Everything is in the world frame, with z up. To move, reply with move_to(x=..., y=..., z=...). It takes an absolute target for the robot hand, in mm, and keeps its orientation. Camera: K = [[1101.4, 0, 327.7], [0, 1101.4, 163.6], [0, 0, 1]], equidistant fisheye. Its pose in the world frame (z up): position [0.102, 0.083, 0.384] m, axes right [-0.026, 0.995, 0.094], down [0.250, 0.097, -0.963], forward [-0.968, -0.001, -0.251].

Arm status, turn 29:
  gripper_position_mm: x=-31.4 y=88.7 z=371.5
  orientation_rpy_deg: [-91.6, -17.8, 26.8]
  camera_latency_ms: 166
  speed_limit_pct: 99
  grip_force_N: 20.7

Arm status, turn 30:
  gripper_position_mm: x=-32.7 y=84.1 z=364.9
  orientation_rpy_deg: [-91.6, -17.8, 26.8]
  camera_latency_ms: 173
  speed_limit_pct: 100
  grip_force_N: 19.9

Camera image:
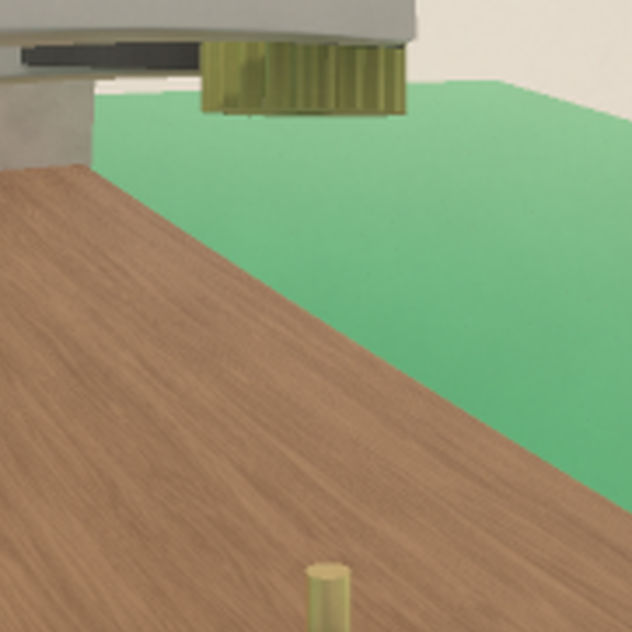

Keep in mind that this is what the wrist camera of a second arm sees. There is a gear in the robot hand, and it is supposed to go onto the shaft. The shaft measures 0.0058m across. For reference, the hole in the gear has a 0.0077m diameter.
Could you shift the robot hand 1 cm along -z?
move_to(x=-32.7, y=84.1, z=354.9)
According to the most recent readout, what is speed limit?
100%
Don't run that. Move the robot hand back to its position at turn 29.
move_to(x=-31.4, y=88.7, z=371.5)
